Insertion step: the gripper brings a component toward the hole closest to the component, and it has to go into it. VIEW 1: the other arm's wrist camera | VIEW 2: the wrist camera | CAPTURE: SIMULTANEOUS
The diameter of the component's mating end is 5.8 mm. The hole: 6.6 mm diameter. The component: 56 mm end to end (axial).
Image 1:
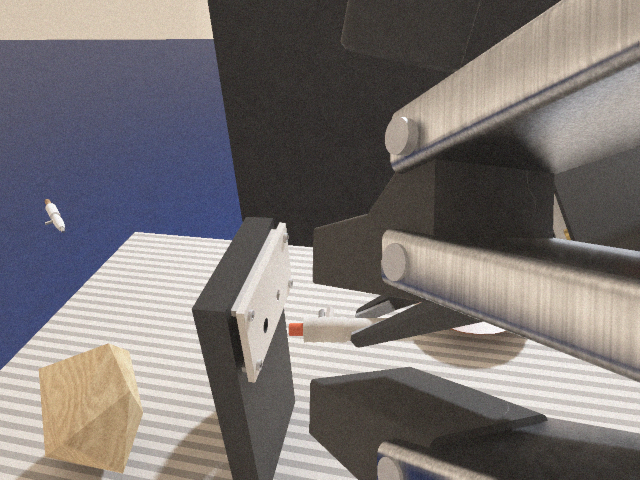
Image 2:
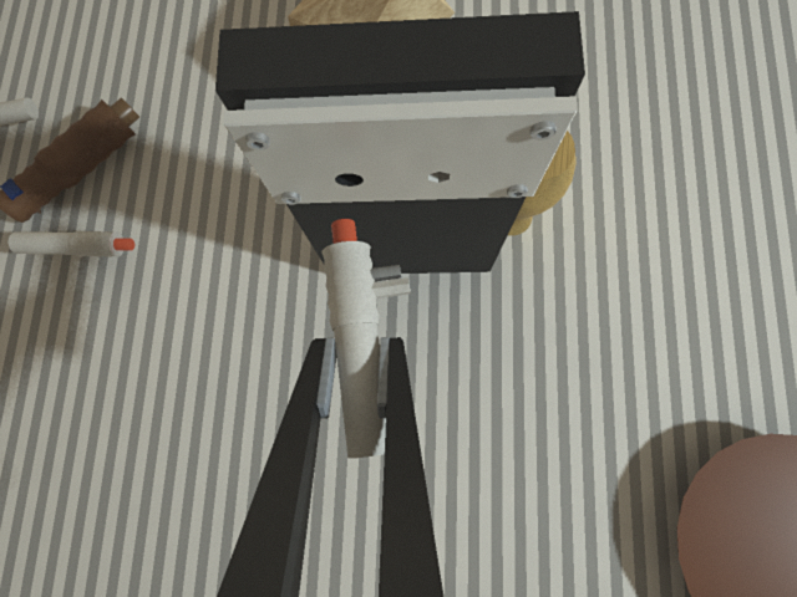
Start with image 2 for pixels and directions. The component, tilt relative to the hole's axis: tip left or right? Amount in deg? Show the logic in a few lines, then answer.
Tip at (343, 223)
50 mm back along its center line: (367, 429)
If it were straight, that would be at (339, 431)
The difference has a component of 27.8 px right
At about 4.43 px/mm, that's 27.8 / 4.43 = 6.3 mm
Its tail end leans asin(6.3 / 50) = 7° that way, so its tip points left
Final answer: left, 7°
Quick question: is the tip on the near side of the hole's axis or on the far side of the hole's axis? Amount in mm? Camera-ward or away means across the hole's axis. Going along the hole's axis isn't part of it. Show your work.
Image 2: tip at (343, 223), hole at (349, 180)
Image 1: tip at (289, 329), hole at (265, 325)
Let g be the gap along the axis, d the offset away from image 2's camera, and s the offset to the right in image 2
s ≈ -1.4 mm
In image 2 it looks 10.5 mm out along the axis: 0.9 g + 0.44 d = 10.5
In image 1 it looks 0.9 mm across the axis (down is positive): 0.82 d - 0.57 s = 0.9
Solving: g = 11.6 mm, d = 0.1 mm
Final answer: far side, 0.1 mm
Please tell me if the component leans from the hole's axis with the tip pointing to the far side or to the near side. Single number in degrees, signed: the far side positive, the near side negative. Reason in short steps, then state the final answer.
If it were straight, the component would be seen about 69° from end-on
It's seen about 68° from end-on
Its tail end leans 69 - 68 = 1° to the near side, so its tip points to the far side
Final answer: 1
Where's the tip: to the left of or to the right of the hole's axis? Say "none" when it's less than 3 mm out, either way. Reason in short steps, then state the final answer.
Tip at (343, 223), hole at (349, 180)
Gap along the axis ≈ 11.6 mm
Pushed straight in, it lands at (343, 180)
Its miss has a component of 5.6 px left
Scale that way ≈ 3.98 px/mm
Offset = 5.6 / 3.98 = 1.4 mm
Final answer: none
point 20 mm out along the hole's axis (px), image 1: (307, 329)
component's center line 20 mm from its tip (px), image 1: (332, 329)
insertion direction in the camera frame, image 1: [-0.98, -0.06, 0.19]
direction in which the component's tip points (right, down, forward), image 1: [-1.00, 0.01, 0.08]
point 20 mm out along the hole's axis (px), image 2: (348, 255)
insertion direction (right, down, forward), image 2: [0.00, -0.98, 0.22]
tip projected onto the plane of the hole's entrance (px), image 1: (265, 327)
